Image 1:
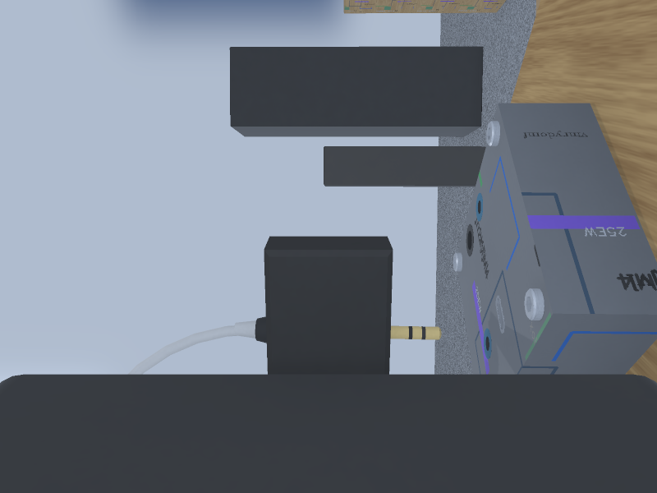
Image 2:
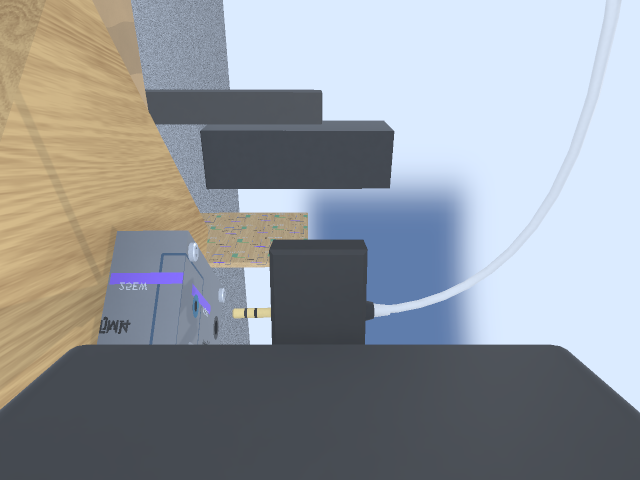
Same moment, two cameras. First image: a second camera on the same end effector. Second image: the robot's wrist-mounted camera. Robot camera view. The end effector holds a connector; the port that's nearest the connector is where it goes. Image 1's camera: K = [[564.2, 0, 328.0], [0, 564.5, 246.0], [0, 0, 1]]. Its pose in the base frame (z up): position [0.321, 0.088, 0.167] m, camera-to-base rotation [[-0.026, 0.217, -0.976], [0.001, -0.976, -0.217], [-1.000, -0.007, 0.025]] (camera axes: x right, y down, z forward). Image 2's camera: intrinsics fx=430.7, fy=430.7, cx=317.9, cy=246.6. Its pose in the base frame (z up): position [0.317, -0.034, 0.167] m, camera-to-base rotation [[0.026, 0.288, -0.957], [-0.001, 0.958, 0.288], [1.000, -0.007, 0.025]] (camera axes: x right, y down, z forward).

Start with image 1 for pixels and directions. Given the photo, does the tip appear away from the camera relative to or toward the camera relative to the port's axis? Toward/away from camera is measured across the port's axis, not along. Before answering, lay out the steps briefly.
Image 1: tip at (440, 333), port at (487, 343)
Image 2: tip at (232, 313), port at (195, 306)
Let g be the gap along the axis, d the offset away from image 1's camera, and s the offset downward in image 1
s ≈ -2.6 mm
In image 1 it looks 12.2 mm out along the axis: 0.97 g + 0.24 d = 12.2
In image 2 it looks 2.7 mm across the axis (down is positive): -0.72 d - 0.69 s = 2.7
Solving: g = 12.9 mm, d = -1.3 mm
Final answer: Toward
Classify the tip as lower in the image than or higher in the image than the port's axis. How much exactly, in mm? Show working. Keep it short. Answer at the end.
Tip at (440, 333), port at (487, 343)
Gap along the axis ≈ 12.9 mm
Pushed straight in, it lands at (488, 333)
Its miss has a component of 9.7 px up in the image
Scale that way ≈ 3.74 px/mm
Offset = 9.7 / 3.74 = 2.6 mm
Final answer: Higher, 2.6 mm
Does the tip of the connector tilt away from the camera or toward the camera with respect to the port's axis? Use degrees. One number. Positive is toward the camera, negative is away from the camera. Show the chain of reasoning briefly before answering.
If it were straight, the connector would be seen about 80° from end-on
It's seen about 82° from end-on
Its back end leans 82 - 80 = 2° away from the camera, so its tip points toward the camera
Final answer: 2
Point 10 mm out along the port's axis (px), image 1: (450, 343)
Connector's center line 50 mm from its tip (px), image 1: (257, 329)
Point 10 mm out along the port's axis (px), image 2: (224, 305)
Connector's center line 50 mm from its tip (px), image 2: (372, 310)
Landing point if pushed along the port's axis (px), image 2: (196, 313)
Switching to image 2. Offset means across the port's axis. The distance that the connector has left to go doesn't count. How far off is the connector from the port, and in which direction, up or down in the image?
2.7 mm down
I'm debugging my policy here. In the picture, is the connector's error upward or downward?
Downward
